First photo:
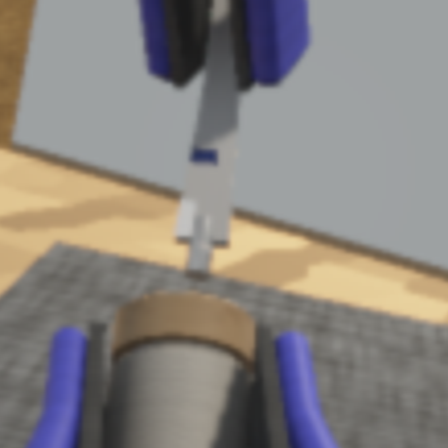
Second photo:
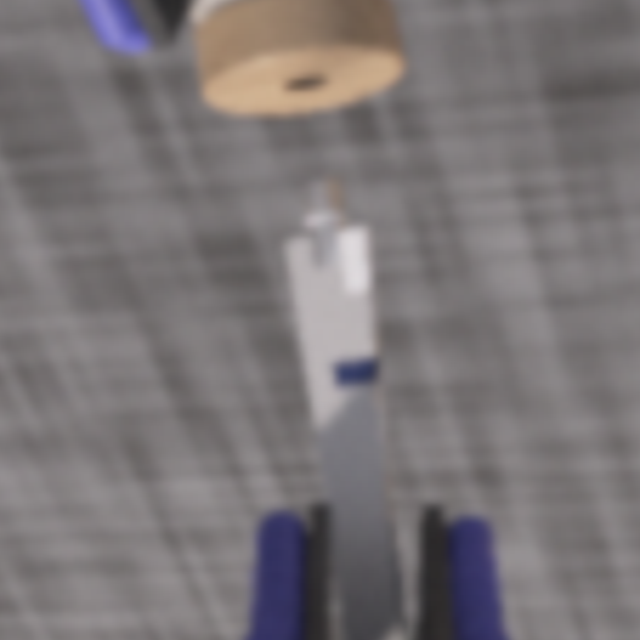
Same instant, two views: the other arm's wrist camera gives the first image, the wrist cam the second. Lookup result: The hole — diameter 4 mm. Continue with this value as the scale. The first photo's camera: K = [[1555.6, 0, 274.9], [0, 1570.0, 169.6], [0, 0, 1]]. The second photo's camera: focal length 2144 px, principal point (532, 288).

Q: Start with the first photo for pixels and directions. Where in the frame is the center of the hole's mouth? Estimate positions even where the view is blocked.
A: (185, 321)
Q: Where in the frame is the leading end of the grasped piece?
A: (197, 275)
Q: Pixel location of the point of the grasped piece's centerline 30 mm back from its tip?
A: (222, 82)
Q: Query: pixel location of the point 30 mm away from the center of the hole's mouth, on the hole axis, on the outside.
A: (201, 117)
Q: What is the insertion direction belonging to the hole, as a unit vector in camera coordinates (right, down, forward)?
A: [-0.04, 0.86, -0.51]
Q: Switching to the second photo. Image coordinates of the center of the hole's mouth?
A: (305, 84)
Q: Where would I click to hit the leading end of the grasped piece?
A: (321, 183)
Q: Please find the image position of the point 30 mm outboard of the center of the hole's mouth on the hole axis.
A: (362, 420)
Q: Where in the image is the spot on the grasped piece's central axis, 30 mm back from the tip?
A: (361, 521)
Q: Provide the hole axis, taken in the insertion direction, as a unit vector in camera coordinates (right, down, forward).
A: [-0.18, -0.97, 0.17]
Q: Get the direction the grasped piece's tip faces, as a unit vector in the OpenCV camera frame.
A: [-0.13, -0.98, 0.16]
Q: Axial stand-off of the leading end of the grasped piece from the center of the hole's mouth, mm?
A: 8 mm
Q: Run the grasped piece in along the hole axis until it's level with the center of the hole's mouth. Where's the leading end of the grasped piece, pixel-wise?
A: (307, 95)
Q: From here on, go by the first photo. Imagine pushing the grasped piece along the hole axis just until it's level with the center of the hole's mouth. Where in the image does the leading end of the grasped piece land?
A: (192, 333)
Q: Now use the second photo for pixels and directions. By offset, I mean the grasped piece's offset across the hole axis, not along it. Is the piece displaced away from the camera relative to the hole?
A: Yes
